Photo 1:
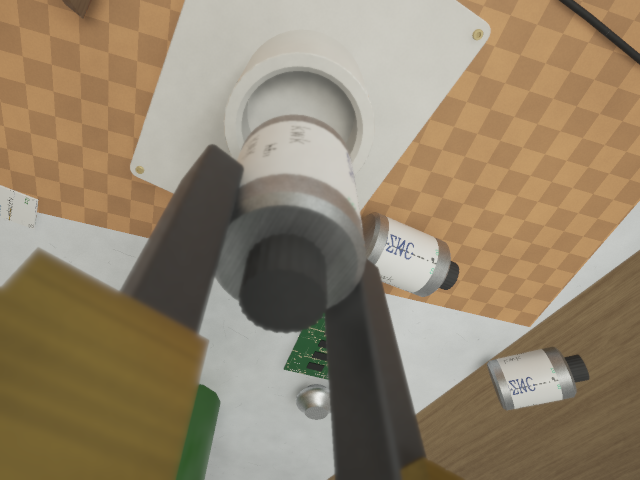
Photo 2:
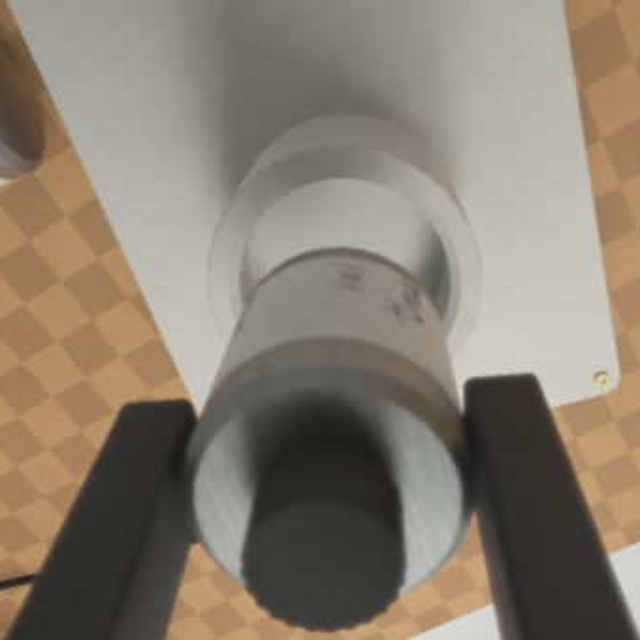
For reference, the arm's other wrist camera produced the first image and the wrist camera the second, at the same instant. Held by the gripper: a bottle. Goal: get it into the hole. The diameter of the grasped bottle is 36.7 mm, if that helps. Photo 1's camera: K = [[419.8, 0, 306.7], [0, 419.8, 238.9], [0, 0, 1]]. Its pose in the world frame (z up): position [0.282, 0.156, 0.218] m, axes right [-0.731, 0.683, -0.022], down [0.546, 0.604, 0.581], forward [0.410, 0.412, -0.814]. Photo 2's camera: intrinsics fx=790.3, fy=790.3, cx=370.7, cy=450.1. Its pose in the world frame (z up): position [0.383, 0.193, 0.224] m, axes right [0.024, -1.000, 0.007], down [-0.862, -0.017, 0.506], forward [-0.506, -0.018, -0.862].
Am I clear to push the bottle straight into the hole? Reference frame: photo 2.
Yes. It's lined up and straight, so guide it straight in.
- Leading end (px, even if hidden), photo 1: x=295, y=167
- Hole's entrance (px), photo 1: x=299, y=133
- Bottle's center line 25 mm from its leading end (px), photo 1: x=291, y=207
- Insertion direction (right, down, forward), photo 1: [0.02, -0.58, 0.81]
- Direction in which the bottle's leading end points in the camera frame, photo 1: [0.02, -0.58, 0.81]
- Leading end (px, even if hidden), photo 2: x=341, y=345
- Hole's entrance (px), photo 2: x=344, y=291
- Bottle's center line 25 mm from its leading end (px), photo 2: x=336, y=410
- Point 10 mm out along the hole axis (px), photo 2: x=343, y=307
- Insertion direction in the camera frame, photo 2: [-0.01, -0.51, 0.86]
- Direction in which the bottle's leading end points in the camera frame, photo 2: [0.00, -0.51, 0.86]
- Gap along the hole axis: 29.6 mm
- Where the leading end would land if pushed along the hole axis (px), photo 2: x=344, y=290
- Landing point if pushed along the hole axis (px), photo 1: x=298, y=133
